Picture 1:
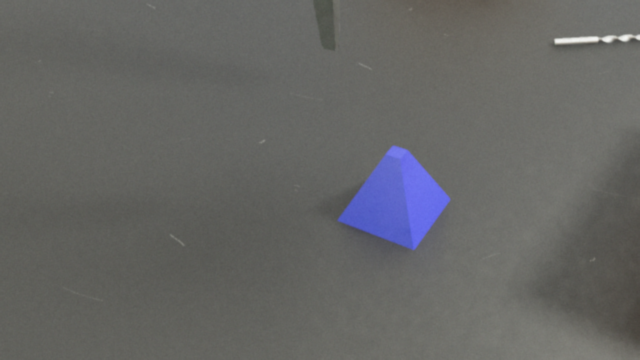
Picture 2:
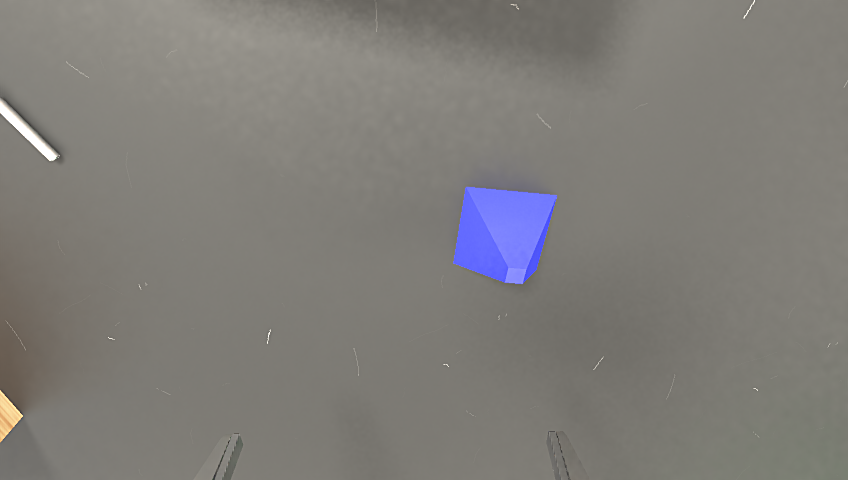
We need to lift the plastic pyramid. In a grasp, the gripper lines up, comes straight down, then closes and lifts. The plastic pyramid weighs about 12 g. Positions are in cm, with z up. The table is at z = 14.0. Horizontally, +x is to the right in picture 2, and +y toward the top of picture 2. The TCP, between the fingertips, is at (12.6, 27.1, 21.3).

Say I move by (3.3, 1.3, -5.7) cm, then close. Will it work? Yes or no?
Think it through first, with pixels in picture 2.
Open fingertips: (374, 278) and (607, 276)
Their height above the table: 1.6 cm
Way in: clear.
The fingers overlap it by 0.5 cm from their tips.
They meet a corner or a slope.
That's too steep for friction to hold.
Answer: No

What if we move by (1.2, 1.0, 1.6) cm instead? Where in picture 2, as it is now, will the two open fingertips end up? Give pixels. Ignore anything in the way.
(260, 470) and (616, 467)
